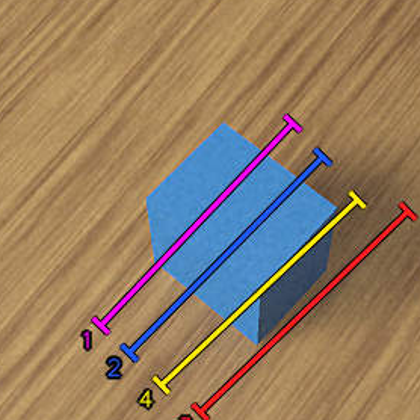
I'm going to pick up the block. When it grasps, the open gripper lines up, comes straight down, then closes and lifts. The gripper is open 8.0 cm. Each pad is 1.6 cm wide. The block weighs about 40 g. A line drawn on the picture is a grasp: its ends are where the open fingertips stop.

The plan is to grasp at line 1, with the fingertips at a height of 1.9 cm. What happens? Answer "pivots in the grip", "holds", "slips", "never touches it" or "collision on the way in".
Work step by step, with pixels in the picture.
Open fingertips: (100, 325) and (292, 123)
Way in: clear.
The fingers overlap it by 2.0 cm from their tips.
Width at the pads: 3.0 cm
Once gripped, the pads press on it head-on.
Weight: about 40 g
Center of mass: (240, 236), 1.4 cm horizontally from the middle of where it's gripped
The pads can hold that.
Answer: holds
